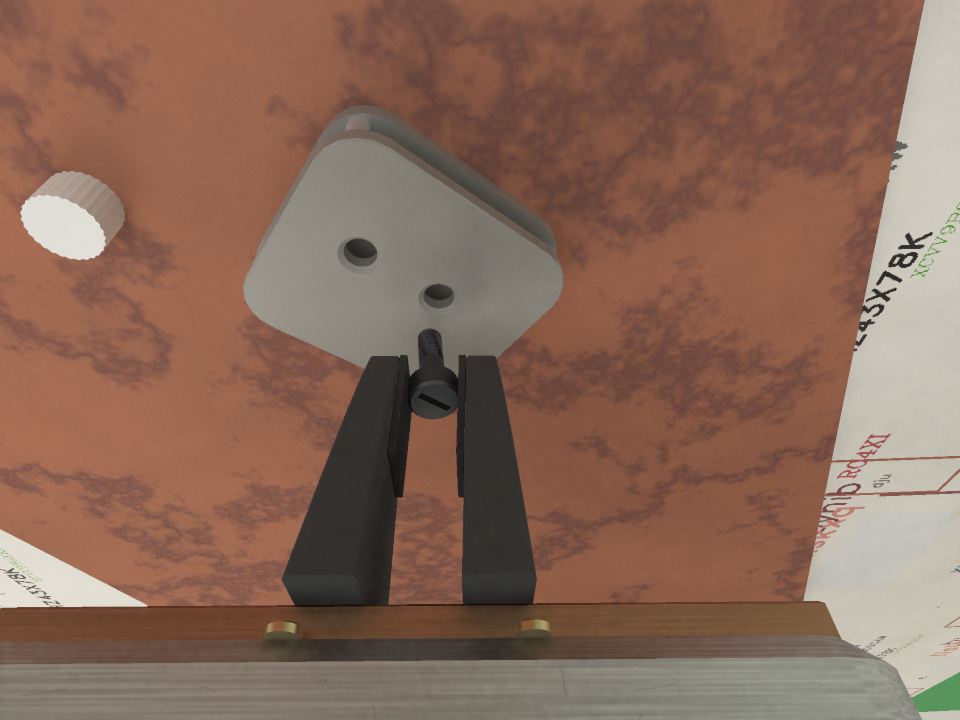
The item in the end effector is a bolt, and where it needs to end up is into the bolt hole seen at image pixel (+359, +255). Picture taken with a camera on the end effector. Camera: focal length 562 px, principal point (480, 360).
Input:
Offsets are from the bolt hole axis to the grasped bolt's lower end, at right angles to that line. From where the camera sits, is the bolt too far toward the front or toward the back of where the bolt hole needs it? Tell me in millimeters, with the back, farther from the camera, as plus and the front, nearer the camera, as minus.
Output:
+18.7 mm
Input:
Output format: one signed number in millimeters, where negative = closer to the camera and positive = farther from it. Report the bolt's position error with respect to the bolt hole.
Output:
18.7
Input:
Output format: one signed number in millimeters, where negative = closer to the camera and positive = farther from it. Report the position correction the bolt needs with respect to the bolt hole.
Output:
-18.7
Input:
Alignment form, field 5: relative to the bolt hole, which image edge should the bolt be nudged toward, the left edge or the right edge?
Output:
Left edge
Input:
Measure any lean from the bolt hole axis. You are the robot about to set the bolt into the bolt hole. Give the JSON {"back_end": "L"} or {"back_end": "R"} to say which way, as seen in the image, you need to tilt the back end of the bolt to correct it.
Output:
{"back_end": "L"}
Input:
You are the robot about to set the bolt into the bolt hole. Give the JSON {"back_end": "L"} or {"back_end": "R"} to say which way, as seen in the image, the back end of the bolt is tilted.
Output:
{"back_end": "R"}
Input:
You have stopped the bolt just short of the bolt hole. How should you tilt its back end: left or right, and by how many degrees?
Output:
Left, 3°
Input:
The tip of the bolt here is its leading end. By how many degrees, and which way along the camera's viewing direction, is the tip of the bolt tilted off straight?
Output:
7° away from the camera
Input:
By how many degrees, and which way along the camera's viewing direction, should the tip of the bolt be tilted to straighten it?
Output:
7° toward the camera
